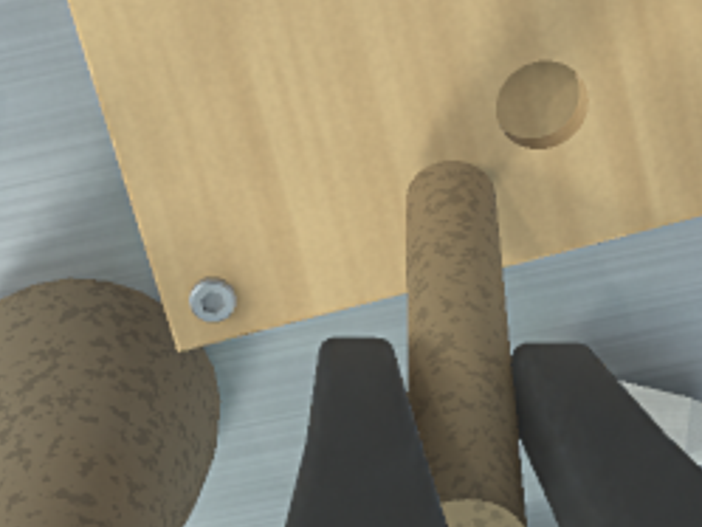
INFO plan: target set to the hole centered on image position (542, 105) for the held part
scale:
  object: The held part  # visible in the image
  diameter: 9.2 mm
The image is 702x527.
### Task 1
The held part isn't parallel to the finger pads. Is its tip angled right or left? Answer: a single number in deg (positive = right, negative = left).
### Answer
6.3
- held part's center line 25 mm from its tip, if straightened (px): (494, 287)
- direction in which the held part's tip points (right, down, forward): [0.15, -0.54, 0.83]
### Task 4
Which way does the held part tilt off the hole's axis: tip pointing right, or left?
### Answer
right
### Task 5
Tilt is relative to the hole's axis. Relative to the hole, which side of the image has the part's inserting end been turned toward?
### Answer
Right
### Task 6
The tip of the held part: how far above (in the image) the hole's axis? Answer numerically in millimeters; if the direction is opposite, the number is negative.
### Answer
-9.1
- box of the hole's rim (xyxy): [496, 61, 588, 149]
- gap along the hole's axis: 3.8 mm
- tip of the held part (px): (450, 198)
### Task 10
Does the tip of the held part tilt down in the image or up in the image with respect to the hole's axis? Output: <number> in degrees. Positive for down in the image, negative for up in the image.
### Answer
-12.2
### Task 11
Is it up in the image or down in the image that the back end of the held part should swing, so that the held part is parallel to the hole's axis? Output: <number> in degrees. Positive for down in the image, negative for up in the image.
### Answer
-12.2
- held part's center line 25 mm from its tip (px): (457, 337)
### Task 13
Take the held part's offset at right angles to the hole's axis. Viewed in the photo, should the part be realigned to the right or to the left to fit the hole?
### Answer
Right
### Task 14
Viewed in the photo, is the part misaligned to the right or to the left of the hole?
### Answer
Left
